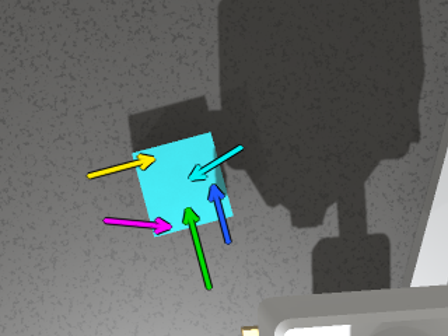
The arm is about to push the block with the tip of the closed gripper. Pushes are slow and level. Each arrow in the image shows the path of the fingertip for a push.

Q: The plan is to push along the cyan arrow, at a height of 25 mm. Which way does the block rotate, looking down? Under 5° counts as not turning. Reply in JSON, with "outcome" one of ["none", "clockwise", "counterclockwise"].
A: {"outcome": "none"}
